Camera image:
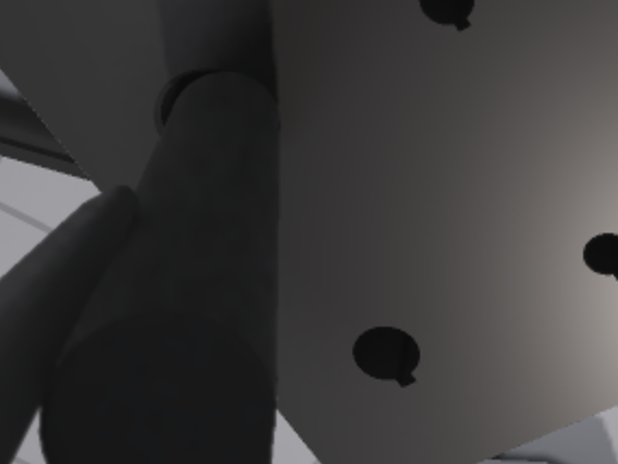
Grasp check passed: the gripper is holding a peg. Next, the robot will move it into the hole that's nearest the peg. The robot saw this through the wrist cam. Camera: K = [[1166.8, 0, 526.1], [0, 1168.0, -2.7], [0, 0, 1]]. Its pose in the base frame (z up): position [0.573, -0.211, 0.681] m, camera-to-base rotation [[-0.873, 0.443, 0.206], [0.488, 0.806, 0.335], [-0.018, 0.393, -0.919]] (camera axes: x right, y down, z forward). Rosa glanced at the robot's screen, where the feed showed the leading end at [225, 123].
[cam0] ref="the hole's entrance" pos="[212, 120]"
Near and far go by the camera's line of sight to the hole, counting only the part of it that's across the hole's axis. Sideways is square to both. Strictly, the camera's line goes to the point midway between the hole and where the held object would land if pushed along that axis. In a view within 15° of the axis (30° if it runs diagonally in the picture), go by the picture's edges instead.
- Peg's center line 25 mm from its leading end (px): [216, 166]
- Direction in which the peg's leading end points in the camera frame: [-0.20, -0.11, 0.97]
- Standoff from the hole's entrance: 0.37 cm
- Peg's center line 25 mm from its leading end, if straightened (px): [175, 220]

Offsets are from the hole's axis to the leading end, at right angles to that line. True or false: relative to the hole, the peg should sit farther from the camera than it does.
True

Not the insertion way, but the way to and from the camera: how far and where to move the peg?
3.0 mm farther from the camera

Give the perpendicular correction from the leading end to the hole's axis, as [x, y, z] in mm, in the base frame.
[3.6, -0.1, 0.0]

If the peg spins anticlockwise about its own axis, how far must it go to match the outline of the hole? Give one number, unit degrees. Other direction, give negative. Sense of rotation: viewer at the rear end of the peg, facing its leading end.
0

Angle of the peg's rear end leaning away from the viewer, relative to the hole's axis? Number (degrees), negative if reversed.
-21

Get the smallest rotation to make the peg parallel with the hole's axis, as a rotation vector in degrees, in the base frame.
[-8, 19, 0]
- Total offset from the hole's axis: 0.36 cm
